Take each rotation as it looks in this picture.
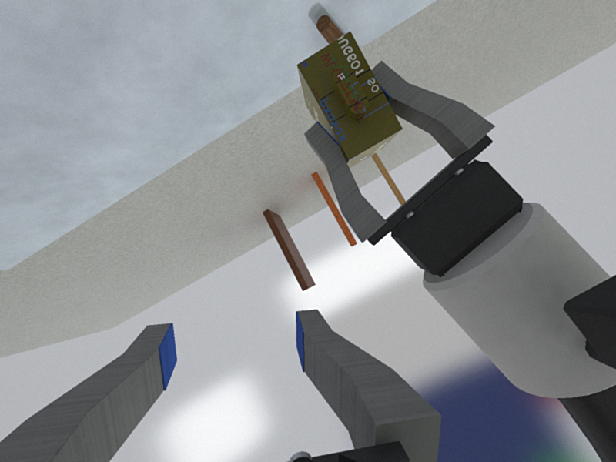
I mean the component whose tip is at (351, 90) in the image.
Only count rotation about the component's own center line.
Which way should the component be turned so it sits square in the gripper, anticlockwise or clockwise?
anticlockwise
